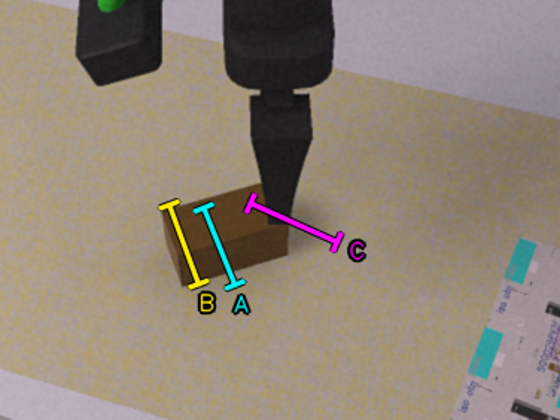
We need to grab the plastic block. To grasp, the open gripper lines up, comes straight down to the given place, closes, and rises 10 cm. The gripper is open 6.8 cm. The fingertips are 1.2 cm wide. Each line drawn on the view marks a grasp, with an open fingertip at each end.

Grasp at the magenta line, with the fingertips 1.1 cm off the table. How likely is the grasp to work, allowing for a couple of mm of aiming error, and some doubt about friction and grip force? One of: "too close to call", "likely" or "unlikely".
unlikely
